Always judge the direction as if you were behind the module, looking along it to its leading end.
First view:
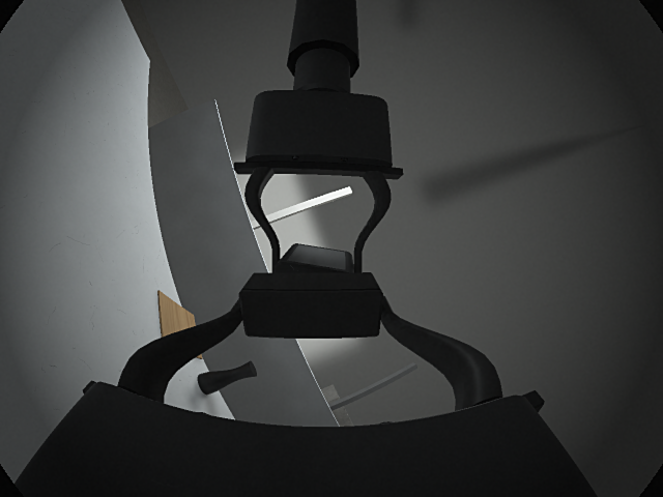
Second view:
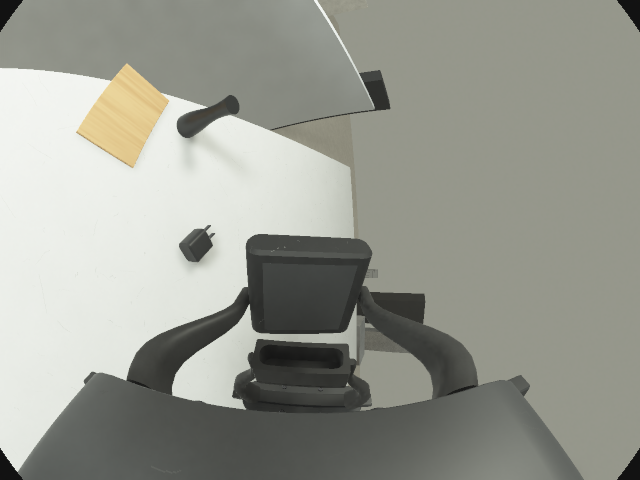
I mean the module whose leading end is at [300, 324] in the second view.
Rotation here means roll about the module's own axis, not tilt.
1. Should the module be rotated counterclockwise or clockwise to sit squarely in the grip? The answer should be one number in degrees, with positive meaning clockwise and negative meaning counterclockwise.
6.2
